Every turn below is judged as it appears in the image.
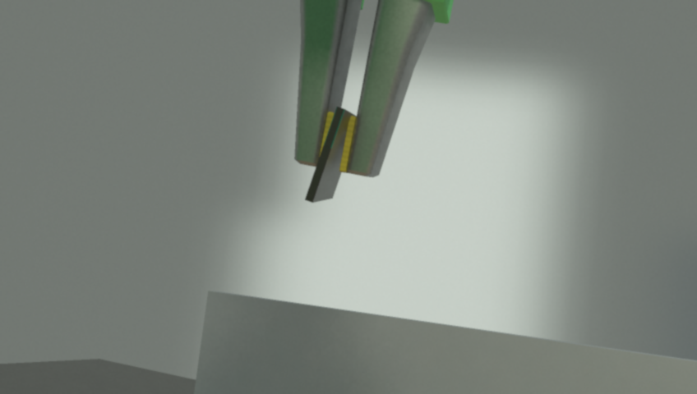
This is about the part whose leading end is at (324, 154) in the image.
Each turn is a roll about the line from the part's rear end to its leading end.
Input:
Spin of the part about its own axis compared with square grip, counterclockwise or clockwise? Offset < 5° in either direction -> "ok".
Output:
Clockwise
